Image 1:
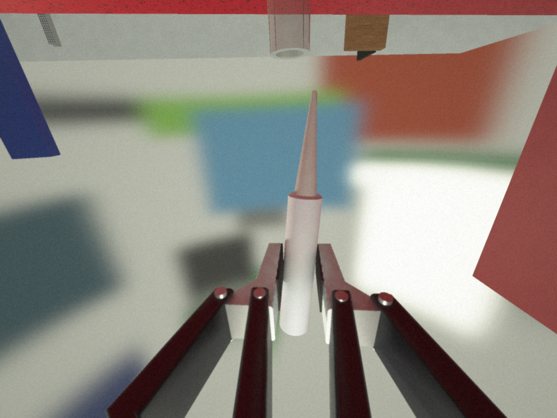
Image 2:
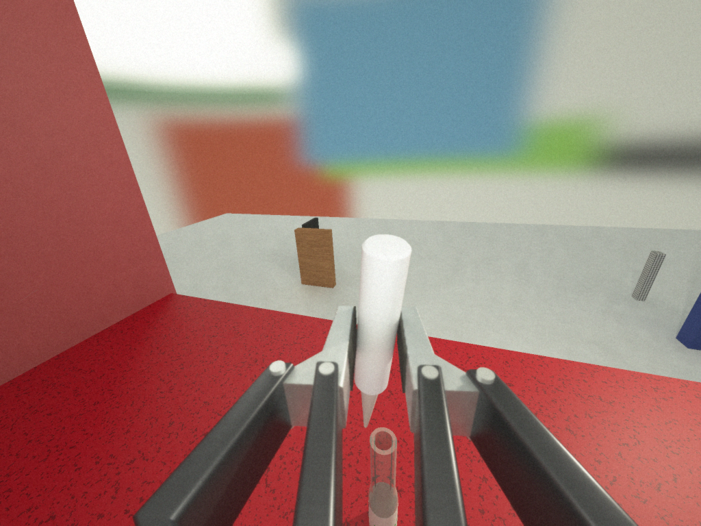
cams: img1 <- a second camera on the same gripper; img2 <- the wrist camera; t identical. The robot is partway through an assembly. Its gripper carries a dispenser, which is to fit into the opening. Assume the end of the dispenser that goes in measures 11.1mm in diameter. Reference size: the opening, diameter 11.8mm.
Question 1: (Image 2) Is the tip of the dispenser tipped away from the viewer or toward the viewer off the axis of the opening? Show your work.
Tip at (365, 425)
50 mm back along its center line: (371, 375)
If it were straight, that would be at (363, 361)
The difference has a component of 12.3 px toward the viewer
At about 1.5 px/mm, that's 12.3 / 1.5 = 8.2 mm
Its tail end leans asin(8.2 / 50) = 9° that way, so its tip points away from the viewer
Answer: Away

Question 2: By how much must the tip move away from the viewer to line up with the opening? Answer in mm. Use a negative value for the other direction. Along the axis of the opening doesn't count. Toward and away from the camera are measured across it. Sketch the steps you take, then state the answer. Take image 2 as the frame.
Image 2: tip at (365, 425), opening at (383, 440)
Image 1: tip at (314, 91), opening at (289, 54)
Let g be the gap along the axis, d the offset away from image 2's camera, and s the offset to the right in image 2
s ≈ -10.6 mm
In image 2 it looks 6.6 mm out along the axis: 0.54 g + 0.84 d + 0.04 s = 6.6
In image 1 it looks 13.9 mm out along the axis: 0.97 g + 0.22 d + 0.01 s = 13.9
Solving: g = 14.7 mm, d = -1.1 mm
Answer: 1.1

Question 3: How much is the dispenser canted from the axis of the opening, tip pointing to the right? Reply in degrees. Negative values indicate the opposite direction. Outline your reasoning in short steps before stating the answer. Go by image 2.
Tip at (365, 425)
50 mm back along its center line: (371, 375)
If it were straight, that would be at (363, 361)
The difference has a component of 8.1 px to the right
At about 1.95 px/mm, that's 8.1 / 1.95 = 4.2 mm
Its tail end leans asin(4.2 / 50) = 5° that way, so its tip points to the left
Answer: -5
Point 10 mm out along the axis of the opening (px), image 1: (290, 81)
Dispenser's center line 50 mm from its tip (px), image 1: (304, 201)
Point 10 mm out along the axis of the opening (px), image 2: (383, 429)
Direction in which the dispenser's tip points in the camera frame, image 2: [-0.02, 0.84, 0.54]
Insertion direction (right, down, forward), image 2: [0.05, 0.92, 0.39]
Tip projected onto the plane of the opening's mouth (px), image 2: (366, 441)
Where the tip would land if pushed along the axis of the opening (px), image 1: (315, 51)
